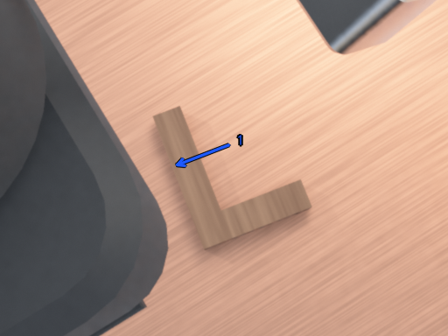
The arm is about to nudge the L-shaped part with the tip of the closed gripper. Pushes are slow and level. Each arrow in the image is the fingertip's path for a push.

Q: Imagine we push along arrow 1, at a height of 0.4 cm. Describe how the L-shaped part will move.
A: It slides, and turns counterclockwise by about 20° (seen from above).
